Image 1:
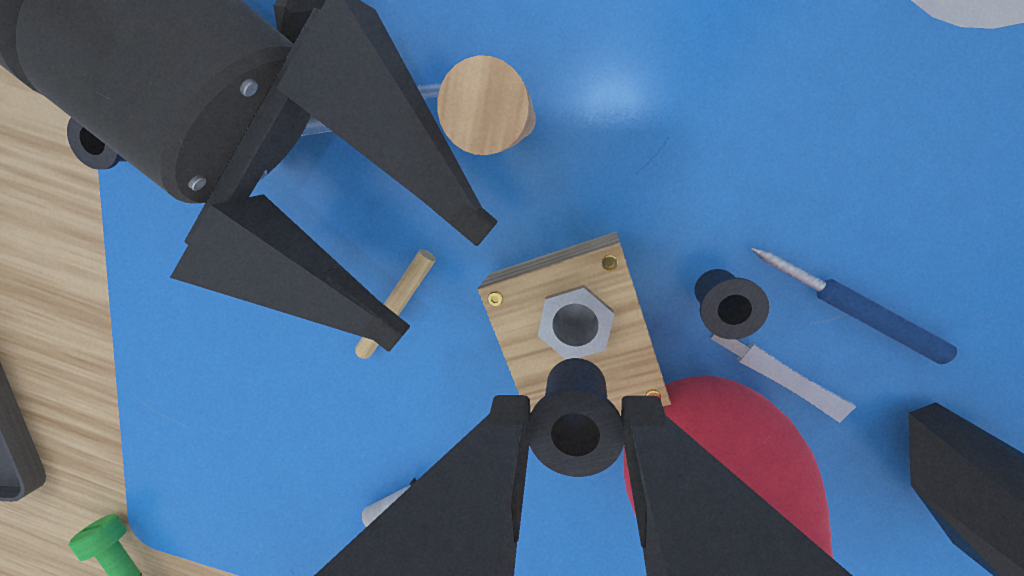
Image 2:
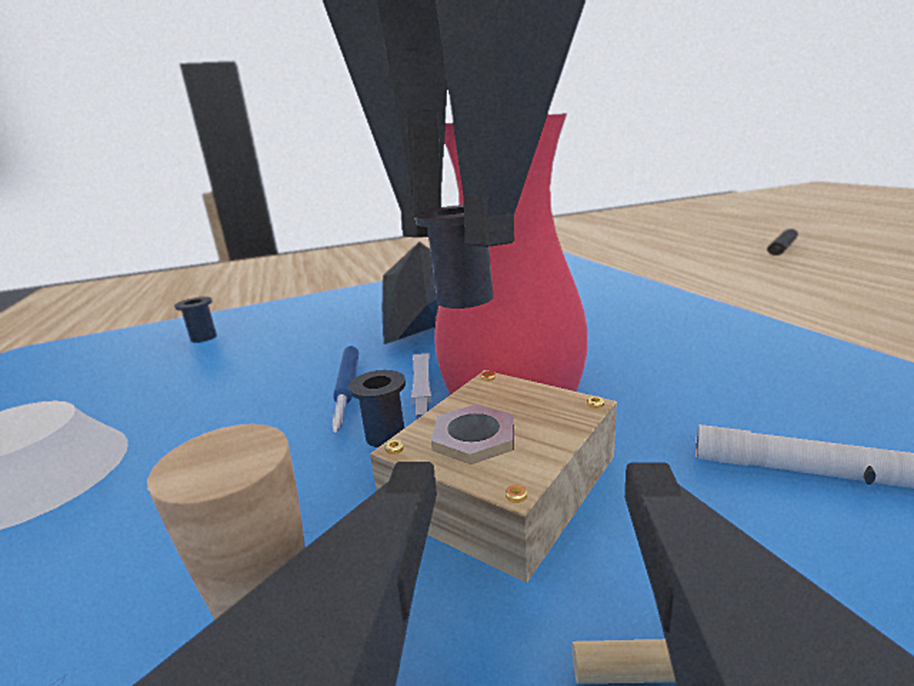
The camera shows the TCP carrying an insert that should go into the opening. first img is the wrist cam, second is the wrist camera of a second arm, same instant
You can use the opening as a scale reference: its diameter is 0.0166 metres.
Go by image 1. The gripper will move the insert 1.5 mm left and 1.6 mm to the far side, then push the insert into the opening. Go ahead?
No. That move goes the wrong way. Move the insert 1.5 mm left and 1.6 mm to the near side. Then push it straight in.

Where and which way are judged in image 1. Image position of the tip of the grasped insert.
(576, 385)

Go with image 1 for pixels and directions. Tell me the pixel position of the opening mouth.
(575, 325)

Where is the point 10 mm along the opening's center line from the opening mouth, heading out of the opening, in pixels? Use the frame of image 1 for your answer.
(574, 335)

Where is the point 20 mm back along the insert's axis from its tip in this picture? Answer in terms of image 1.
(575, 423)

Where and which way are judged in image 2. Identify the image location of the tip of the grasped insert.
(465, 298)

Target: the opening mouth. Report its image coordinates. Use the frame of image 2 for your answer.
(473, 427)

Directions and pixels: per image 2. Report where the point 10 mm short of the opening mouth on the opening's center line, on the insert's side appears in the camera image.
(471, 399)

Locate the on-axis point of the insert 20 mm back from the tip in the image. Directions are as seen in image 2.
(457, 229)

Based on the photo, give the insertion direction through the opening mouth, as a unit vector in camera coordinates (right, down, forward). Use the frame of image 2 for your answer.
[0.08, 0.92, 0.39]

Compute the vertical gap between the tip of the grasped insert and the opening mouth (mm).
41.7 mm

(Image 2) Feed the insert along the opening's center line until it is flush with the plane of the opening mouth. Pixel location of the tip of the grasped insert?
(474, 423)

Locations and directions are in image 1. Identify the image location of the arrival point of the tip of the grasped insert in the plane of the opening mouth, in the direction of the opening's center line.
(579, 329)

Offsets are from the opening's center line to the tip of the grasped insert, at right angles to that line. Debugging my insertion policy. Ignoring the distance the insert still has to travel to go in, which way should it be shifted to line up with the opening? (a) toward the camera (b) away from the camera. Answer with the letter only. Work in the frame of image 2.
a
